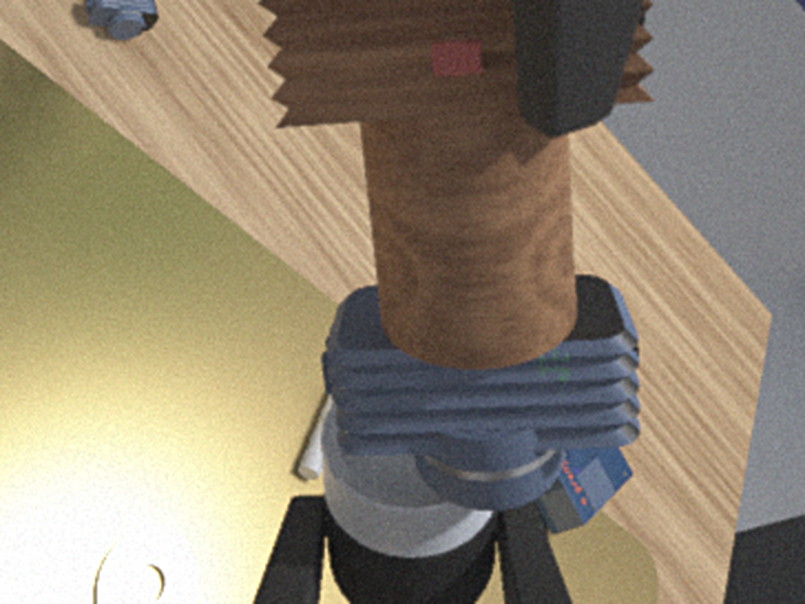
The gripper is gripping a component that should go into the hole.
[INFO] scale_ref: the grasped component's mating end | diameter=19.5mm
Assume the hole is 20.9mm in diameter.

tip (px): (488, 455)
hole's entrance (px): (411, 429)
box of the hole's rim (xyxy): [335, 373, 486, 495]
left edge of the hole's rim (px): (336, 425)
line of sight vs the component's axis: 50°
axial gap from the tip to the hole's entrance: 1.7 mm
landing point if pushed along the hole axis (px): (488, 464)

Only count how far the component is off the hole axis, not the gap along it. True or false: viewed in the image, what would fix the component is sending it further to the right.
False

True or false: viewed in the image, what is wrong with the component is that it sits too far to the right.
True

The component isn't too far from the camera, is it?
No, it isn't.

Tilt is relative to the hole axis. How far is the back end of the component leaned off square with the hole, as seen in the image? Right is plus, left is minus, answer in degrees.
-5°

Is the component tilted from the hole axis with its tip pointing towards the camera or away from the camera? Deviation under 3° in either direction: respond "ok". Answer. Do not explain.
towards
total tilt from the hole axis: 10°
